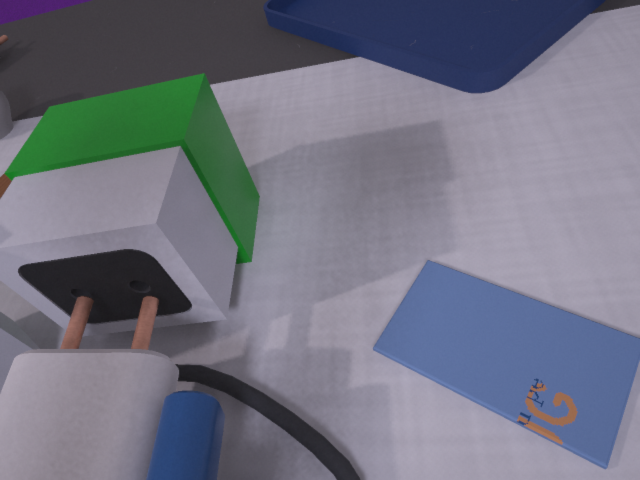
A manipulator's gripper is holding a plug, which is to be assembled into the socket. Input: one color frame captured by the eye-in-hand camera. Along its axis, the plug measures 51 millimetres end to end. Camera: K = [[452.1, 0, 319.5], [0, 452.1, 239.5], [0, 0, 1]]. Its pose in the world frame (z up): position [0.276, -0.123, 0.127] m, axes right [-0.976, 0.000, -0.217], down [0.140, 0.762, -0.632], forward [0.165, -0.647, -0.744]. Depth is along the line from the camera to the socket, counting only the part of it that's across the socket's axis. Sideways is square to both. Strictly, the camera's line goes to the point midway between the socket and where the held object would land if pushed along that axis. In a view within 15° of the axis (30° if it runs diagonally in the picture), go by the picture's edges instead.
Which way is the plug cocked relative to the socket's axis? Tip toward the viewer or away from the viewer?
Toward
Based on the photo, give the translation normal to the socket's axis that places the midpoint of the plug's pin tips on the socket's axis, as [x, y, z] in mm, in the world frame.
[3.2, 0.0, 0.9]
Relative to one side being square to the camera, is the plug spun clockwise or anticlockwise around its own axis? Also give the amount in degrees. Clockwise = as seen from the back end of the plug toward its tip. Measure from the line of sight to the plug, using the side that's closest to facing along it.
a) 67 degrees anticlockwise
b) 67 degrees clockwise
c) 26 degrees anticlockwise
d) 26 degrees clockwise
c
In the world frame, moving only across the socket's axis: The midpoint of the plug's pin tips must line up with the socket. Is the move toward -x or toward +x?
+x
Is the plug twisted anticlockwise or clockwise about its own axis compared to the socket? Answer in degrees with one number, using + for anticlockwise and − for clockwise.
-13
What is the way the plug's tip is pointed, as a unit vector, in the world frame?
[-0.02, -1.00, 0.09]
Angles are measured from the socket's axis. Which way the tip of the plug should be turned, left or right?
It should be turned to the right.
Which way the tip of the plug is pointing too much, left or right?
It points too much to the left.
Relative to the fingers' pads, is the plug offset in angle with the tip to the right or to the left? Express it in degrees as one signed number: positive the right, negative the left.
0
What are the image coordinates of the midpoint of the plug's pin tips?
x=118, y=298
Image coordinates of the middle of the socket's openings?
x=109, y=290
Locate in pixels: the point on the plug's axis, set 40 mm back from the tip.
x=76, y=448
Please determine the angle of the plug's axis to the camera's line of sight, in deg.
65 degrees
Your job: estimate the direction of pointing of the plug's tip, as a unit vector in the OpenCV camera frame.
[0.00, -0.82, 0.57]
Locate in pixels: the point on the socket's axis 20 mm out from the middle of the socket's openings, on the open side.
x=86, y=354
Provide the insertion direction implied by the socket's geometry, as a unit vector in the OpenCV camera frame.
[0.00, -0.76, 0.65]
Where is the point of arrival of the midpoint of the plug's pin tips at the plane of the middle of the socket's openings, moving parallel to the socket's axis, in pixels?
x=121, y=291
